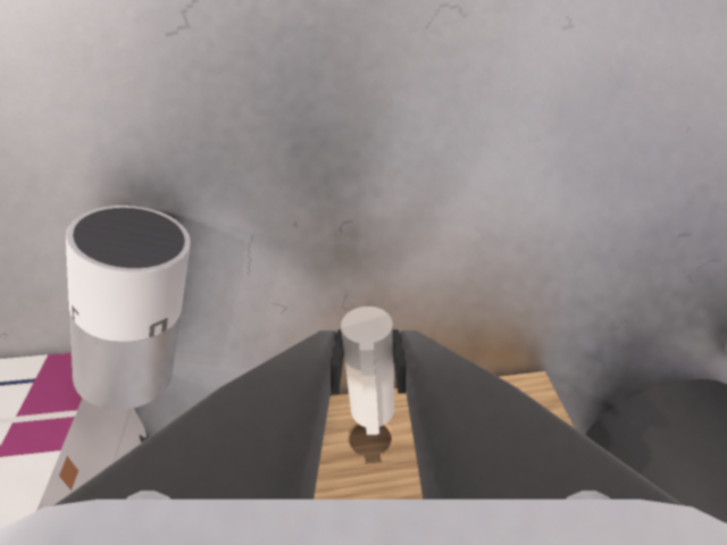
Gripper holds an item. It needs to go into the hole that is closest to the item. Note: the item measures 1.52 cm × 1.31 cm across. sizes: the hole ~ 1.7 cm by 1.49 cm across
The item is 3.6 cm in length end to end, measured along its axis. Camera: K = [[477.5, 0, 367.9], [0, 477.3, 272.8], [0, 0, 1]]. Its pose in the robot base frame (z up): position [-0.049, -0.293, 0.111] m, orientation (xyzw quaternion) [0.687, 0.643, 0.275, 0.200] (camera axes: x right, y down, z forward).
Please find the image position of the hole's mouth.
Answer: [370, 436]
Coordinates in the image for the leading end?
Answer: [372, 408]
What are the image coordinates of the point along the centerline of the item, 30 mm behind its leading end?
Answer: [367, 341]
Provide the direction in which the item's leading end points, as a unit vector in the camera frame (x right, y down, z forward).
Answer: [0.05, 0.77, 0.64]
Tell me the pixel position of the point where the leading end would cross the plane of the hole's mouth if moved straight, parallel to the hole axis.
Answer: [373, 451]
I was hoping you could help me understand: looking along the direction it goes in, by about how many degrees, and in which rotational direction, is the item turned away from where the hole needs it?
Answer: 6.9° clockwise
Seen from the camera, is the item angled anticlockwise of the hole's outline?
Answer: No
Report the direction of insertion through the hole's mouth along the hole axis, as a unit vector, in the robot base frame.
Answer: [1.00, 0.00, 0.00]
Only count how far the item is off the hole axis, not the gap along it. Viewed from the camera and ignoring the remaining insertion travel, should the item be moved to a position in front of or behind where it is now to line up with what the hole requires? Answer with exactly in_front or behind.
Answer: behind
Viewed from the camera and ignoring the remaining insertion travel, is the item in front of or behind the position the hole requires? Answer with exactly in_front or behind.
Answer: in_front
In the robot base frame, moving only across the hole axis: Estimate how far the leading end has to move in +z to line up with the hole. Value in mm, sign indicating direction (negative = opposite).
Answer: -6
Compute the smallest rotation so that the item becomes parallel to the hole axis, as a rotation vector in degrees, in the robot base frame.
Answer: [0, 0, -1]
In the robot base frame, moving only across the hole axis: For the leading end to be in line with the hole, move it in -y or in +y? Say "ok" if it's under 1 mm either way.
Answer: ok
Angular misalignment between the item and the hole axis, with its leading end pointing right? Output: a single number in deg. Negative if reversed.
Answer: 1.4
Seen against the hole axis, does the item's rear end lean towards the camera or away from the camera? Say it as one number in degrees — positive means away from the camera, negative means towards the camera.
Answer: -0.1
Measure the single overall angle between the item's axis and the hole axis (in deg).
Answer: 1.4°
